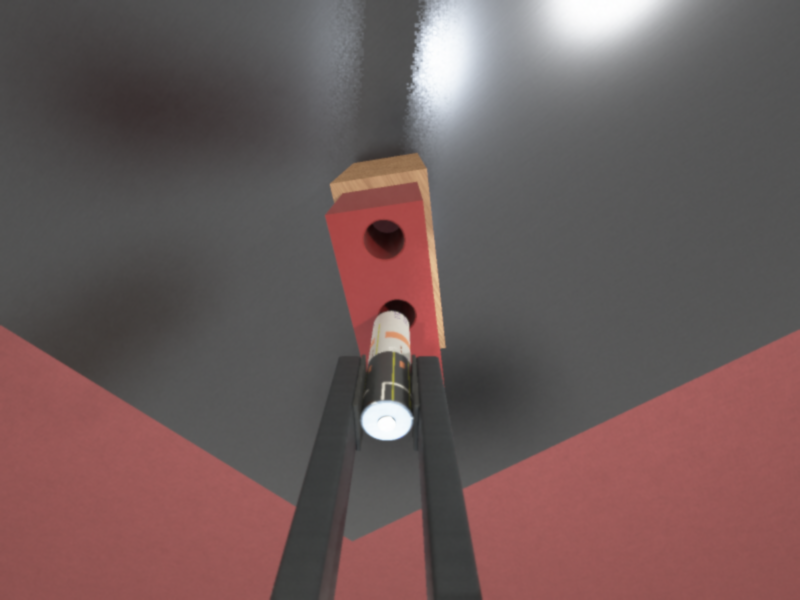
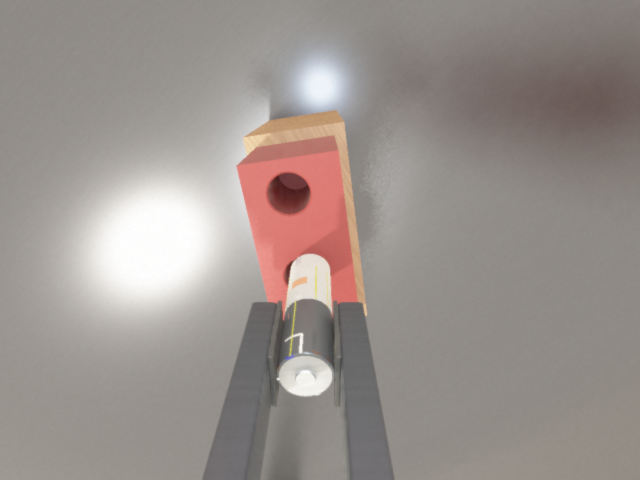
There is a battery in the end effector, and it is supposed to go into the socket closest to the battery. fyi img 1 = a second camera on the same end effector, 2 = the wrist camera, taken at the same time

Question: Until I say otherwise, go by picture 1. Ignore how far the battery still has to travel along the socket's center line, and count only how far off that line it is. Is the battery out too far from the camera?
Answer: Yes

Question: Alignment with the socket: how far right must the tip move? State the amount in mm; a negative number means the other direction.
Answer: 3

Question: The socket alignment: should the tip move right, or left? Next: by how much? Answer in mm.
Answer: Right, 3 mm

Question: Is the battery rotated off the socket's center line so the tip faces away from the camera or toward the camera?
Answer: Away

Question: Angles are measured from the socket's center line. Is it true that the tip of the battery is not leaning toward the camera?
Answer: Yes
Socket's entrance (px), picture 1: (397, 316)
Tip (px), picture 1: (391, 326)
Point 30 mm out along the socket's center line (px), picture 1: (396, 351)
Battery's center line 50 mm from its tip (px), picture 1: (388, 391)
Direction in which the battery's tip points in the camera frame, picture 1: [0.00, -0.43, 0.90]
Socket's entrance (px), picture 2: (304, 276)
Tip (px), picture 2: (310, 270)
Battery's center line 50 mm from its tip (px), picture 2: (307, 343)
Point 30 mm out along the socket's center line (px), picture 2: (301, 311)
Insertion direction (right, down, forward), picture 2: [0.00, -0.38, 0.92]
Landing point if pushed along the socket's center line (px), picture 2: (310, 268)
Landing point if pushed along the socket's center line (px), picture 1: (391, 323)

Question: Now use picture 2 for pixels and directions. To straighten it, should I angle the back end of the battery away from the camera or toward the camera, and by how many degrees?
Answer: Toward the camera, 3 degrees

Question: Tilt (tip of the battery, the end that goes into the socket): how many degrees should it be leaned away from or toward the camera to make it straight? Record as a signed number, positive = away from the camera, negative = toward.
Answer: 3°
